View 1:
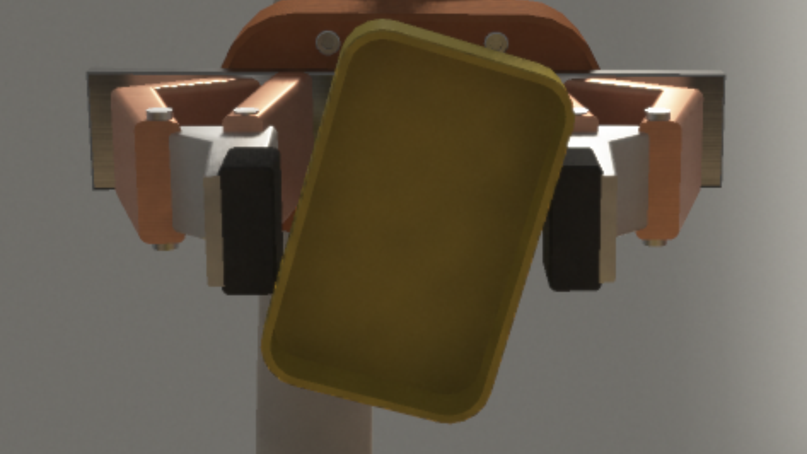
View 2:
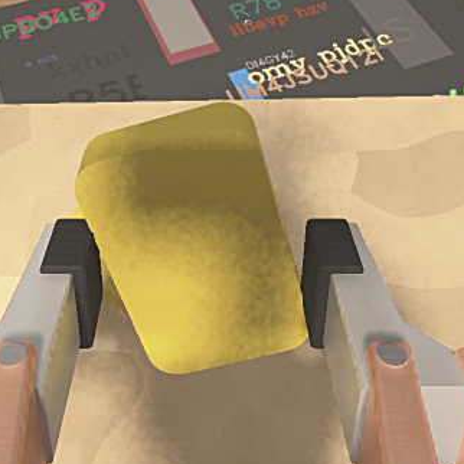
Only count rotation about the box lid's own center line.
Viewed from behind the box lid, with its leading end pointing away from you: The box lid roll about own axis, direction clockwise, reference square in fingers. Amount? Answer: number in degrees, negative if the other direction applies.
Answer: -16
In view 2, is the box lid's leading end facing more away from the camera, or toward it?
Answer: away
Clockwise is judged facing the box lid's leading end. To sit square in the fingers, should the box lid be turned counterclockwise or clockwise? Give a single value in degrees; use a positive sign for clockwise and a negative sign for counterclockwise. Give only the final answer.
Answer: -16
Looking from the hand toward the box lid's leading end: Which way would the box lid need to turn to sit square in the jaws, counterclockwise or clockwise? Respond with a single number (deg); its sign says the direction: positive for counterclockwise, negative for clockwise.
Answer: -16
